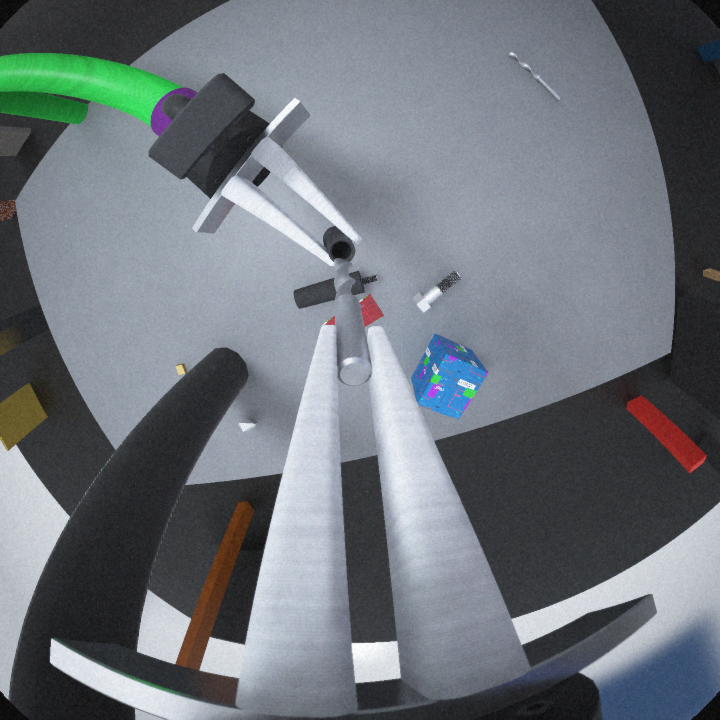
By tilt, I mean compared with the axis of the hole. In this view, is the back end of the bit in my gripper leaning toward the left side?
Yes
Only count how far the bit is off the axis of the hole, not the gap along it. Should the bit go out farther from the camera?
No
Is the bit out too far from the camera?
Yes
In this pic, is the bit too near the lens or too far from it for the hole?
Too far
